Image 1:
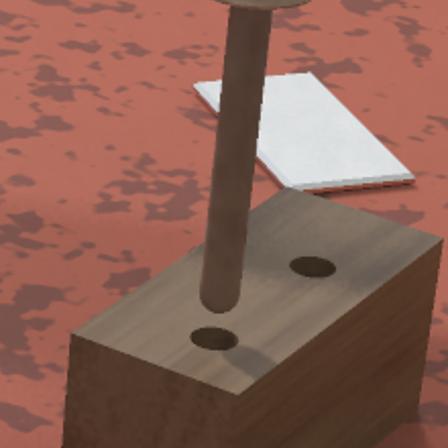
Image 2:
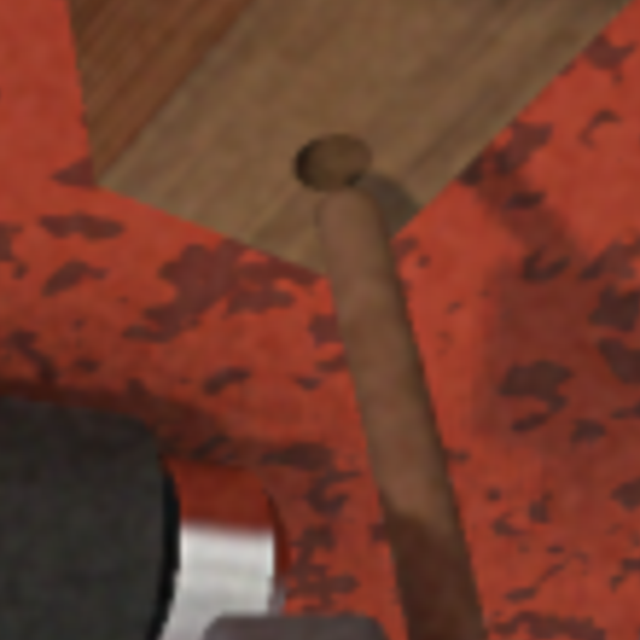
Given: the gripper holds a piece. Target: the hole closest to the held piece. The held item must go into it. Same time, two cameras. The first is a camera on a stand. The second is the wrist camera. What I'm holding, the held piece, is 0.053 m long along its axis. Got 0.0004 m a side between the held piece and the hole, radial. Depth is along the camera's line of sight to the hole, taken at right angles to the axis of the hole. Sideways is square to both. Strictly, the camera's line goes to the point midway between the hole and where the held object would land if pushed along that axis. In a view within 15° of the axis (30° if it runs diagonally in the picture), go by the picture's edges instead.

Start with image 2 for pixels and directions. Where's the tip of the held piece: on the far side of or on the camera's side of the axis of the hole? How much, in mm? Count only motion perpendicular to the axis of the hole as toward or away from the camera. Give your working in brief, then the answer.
Image 2: tip at [342, 196], hole at [332, 163]
Image 1: tip at [217, 310], hole at [214, 338]
Let g be the gap along the axis, d the offset away from image 2's camera, and s the offset to the right in image 2
s ≈ 0.1 mm
In image 2 it looks 2.1 mm out along the axis: 0.72 g + 0.69 d = 2.1
In image 1 it looks 2.9 mm out along the axis: 0.88 g - 0.45 d + 0.16 s = 2.9
Solving: g = 3.2 mm, d = -0.2 mm
So: camera's side, 0.2 mm

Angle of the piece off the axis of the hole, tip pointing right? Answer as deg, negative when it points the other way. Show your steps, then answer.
Tip at [342, 196]
30 mm back along its center line: [443, 615]
If it were straight, that would be at [441, 615]
The difference has a component of 2.2 px right
At about 19.07 px/mm, that's 2.2 / 19.07 = 0.1 mm
Its tail end leans asin(0.1 / 30) = 0° that way
So: 0
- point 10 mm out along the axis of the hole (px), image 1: [223, 251]
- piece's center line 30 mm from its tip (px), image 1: [248, 38]
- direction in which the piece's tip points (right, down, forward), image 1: [-0.05, 0.85, 0.53]
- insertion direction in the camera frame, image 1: [-0.05, 0.85, 0.53]
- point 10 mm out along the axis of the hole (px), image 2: [363, 284]
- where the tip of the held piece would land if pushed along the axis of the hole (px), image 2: [333, 160]
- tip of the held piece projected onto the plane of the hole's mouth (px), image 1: [214, 337]
